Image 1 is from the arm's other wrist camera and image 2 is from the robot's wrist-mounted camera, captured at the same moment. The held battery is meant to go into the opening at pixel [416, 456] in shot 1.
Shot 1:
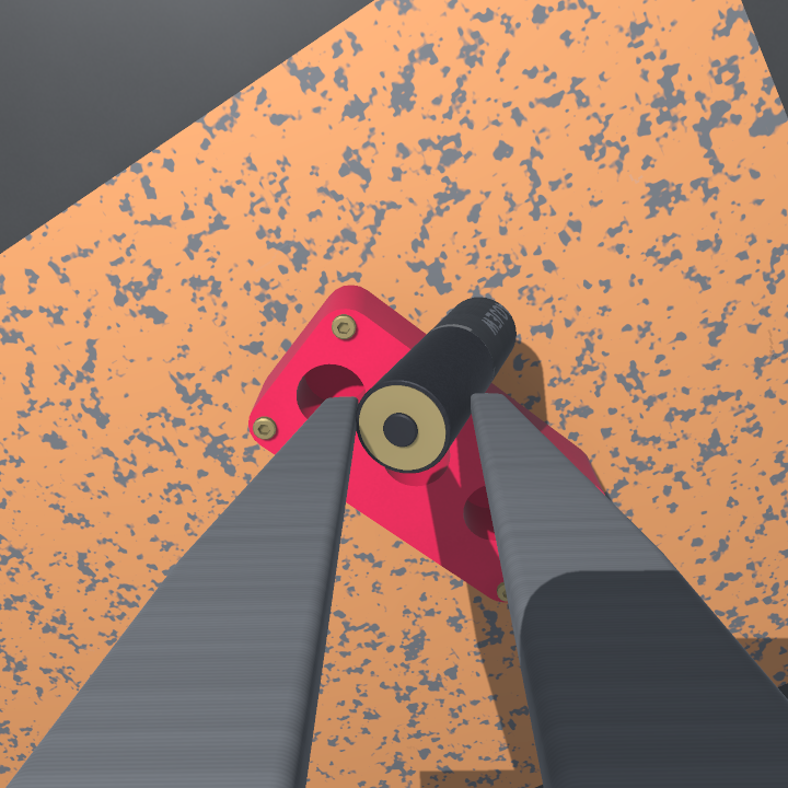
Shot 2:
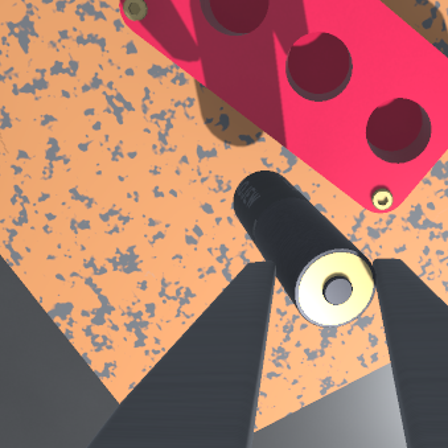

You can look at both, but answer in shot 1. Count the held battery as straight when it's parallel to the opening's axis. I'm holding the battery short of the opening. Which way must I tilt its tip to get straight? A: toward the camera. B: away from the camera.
A

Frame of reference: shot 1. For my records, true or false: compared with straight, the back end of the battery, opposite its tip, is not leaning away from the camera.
True

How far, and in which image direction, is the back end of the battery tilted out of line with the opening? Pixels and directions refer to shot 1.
17.3° to the left

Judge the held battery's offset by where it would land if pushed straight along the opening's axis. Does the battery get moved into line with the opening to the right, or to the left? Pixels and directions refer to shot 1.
left

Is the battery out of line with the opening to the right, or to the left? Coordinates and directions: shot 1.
right

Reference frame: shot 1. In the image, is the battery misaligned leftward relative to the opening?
No

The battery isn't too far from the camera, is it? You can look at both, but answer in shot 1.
No, it isn't.

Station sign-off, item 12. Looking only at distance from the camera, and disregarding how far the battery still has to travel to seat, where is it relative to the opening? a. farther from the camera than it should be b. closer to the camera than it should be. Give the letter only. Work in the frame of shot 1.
b

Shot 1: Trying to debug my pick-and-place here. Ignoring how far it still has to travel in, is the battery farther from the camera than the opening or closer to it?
Closer
